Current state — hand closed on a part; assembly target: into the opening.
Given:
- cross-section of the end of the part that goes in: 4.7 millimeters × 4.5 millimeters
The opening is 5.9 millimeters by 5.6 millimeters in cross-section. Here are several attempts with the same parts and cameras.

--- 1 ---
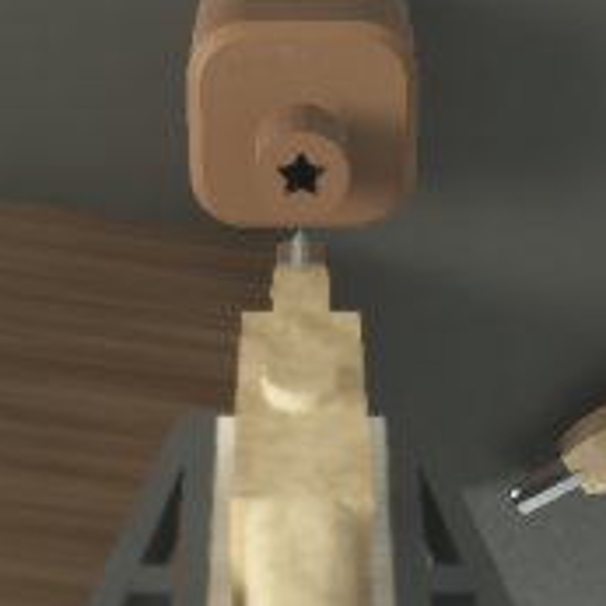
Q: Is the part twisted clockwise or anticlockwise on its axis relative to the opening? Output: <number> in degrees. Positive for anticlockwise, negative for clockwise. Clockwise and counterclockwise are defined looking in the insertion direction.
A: 0
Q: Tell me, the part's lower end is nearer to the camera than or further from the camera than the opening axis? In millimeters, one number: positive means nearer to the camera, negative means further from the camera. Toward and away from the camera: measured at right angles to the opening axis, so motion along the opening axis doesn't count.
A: 0.0
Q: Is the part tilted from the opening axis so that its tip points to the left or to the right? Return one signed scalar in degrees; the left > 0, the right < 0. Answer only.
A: 0
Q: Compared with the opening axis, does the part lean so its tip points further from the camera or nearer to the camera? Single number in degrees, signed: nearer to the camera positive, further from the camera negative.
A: 0
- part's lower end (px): (300, 250)
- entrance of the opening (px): (301, 175)

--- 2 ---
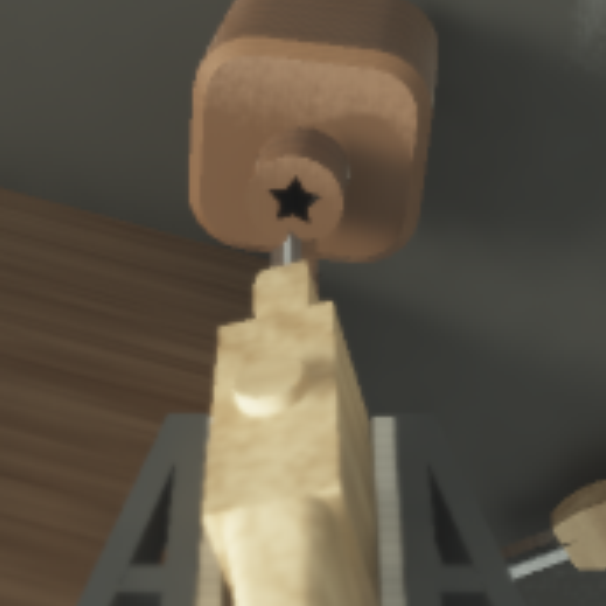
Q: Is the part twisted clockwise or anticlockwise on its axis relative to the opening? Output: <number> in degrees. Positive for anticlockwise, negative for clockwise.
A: +20
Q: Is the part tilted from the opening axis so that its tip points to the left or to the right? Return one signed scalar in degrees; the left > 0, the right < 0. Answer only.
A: +7
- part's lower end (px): (296, 250)
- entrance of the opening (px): (294, 201)

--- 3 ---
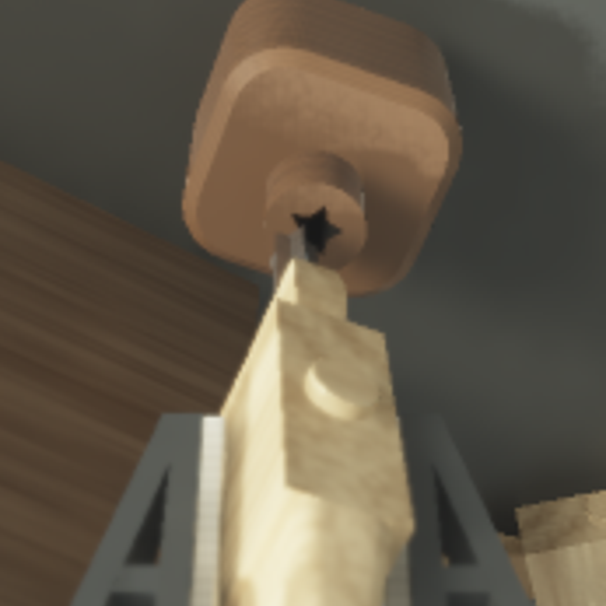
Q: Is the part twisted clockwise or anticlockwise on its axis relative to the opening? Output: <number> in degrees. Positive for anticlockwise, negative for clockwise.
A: -2
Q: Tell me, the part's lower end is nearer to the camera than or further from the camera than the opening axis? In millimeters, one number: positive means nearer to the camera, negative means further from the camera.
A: -0.3
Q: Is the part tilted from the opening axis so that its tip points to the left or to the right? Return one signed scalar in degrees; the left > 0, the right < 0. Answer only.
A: +2
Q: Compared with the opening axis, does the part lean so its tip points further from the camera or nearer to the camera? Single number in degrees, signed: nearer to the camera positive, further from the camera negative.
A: +1
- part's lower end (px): (292, 245)
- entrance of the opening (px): (314, 230)

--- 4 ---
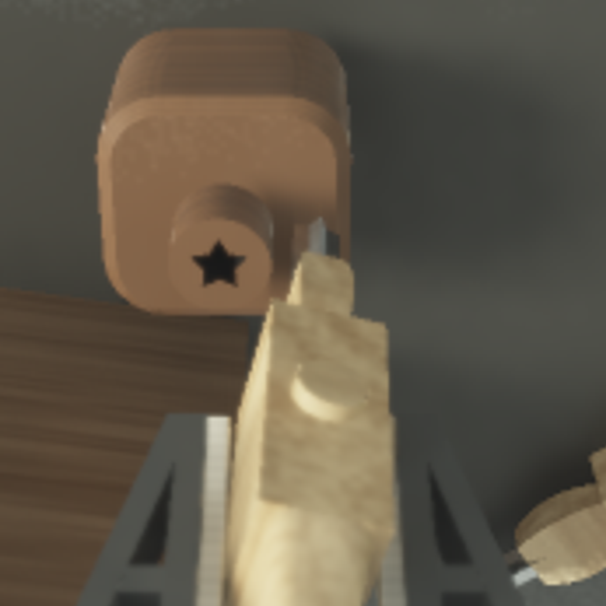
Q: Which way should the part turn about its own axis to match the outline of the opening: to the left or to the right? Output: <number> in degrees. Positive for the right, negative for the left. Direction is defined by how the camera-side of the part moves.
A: -14
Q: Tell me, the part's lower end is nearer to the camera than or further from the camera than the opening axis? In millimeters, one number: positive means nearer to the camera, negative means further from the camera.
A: +4.0
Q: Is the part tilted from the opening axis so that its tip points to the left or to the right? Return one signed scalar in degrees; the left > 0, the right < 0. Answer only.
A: -1
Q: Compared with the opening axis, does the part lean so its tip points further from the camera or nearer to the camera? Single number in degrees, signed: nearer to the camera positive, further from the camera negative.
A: +3
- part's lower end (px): (315, 235)
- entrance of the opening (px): (219, 265)

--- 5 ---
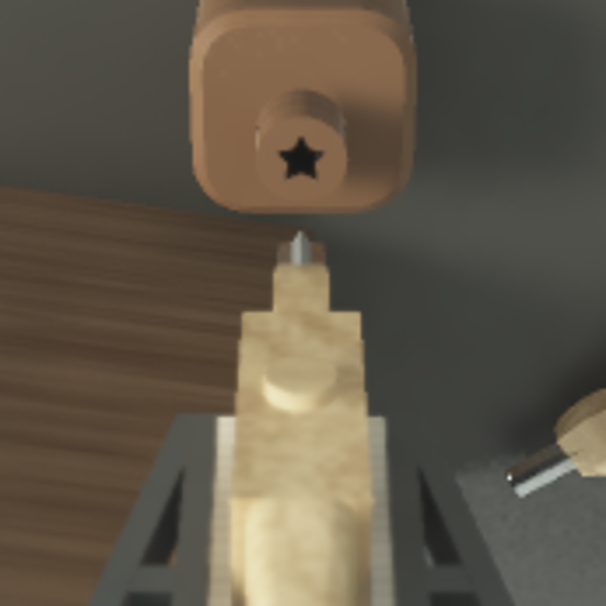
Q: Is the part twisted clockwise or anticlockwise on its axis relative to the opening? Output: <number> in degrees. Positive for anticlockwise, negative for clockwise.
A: 0
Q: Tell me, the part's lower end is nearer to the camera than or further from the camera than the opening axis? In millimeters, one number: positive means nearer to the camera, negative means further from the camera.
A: 0.0
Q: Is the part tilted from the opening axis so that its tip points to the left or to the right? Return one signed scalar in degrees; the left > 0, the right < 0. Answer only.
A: 0
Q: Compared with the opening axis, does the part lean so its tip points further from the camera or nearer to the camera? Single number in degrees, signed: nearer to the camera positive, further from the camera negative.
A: 0
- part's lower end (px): (301, 250)
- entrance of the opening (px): (301, 160)

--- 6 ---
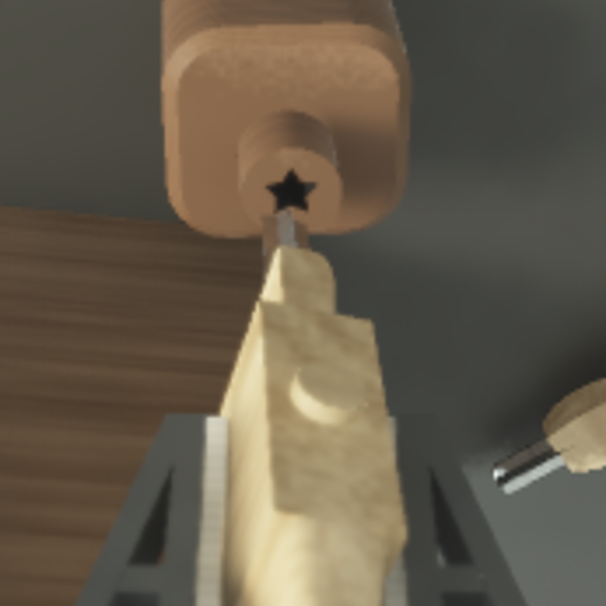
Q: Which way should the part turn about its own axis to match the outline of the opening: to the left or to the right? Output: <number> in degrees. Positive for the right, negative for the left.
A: -16
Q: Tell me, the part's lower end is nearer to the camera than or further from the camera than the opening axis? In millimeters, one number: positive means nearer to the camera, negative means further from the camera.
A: +0.6
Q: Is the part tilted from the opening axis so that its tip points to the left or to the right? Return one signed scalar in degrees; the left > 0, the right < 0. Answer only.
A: -1
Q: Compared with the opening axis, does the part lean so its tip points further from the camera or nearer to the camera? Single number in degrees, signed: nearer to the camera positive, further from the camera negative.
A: 0
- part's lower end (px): (281, 225)
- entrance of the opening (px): (291, 192)

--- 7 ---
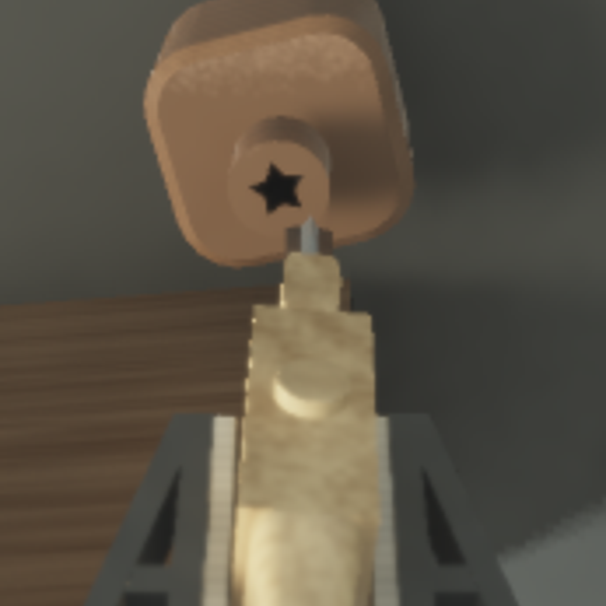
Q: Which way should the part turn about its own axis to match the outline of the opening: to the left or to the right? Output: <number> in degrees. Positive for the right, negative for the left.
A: -20
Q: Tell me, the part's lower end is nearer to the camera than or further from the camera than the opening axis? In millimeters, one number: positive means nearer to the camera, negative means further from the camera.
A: -2.7
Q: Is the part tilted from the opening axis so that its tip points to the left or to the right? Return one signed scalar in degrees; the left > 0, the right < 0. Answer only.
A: +1
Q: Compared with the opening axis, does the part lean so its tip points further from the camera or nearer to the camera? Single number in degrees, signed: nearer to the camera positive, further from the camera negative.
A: +8
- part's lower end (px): (308, 235)
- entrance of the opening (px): (278, 189)

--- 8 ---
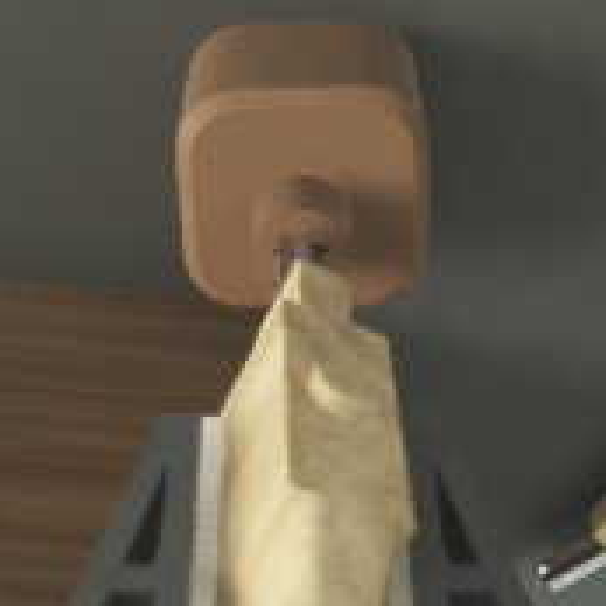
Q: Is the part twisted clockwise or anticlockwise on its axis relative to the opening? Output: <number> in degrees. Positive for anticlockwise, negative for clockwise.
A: -27
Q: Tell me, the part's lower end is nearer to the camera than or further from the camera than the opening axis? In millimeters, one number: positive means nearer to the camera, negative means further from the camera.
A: +1.6
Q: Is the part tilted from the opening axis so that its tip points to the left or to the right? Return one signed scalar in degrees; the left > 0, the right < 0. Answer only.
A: +2
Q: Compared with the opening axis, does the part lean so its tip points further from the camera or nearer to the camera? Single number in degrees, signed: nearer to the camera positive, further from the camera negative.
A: 0
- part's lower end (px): (296, 248)
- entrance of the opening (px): (302, 256)
